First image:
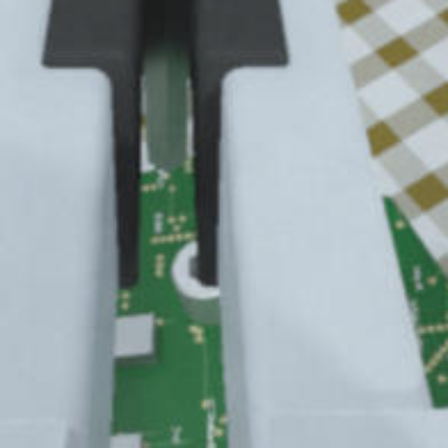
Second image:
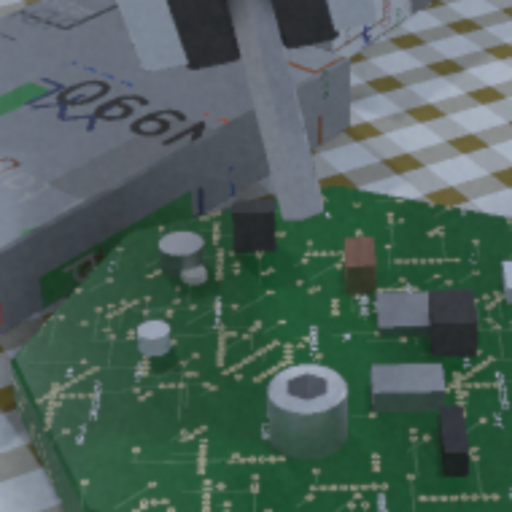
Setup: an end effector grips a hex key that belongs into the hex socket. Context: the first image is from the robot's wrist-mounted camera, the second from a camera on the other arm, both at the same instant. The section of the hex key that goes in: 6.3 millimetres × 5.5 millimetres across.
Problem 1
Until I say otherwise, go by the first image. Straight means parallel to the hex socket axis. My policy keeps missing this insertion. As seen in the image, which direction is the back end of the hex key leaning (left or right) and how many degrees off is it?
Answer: Right, 9 degrees
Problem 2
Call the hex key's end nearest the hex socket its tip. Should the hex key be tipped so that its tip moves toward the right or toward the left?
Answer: Its tip should move toward the right.
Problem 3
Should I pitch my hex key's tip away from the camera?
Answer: No.
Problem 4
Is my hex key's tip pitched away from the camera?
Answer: Yes.
